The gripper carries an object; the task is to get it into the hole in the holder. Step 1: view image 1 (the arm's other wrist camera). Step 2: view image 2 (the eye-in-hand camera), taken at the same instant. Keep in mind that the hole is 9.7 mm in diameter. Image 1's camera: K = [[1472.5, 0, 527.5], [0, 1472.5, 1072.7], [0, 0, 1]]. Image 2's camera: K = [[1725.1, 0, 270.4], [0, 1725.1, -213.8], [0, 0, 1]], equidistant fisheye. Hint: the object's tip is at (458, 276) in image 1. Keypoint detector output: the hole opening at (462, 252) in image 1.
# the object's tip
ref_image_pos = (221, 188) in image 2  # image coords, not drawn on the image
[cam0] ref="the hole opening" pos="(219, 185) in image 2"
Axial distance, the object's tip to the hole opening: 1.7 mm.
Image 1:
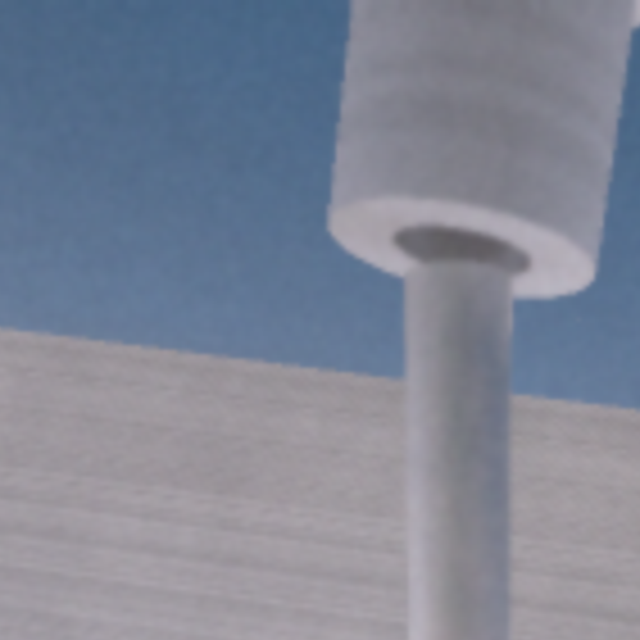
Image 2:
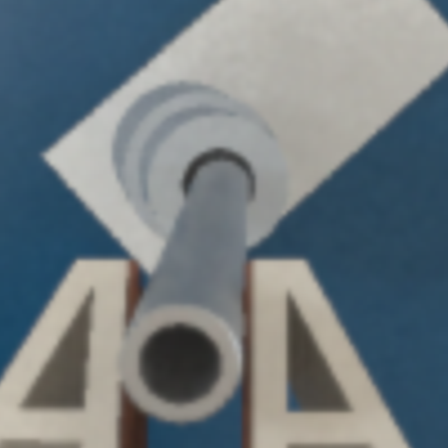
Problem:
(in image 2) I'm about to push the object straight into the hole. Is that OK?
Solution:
Not yet. Tilt the object's rear end 8° to the right, pivoting on its tip. Then slide it straight in.
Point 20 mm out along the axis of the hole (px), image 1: (424, 552)
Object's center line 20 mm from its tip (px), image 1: (459, 579)
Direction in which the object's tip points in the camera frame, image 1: [0.01, -0.97, -0.24]
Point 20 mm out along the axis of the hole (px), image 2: (238, 203)
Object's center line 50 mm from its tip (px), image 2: (210, 231)
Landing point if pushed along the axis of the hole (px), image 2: (219, 187)
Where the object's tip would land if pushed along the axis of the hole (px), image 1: (461, 250)
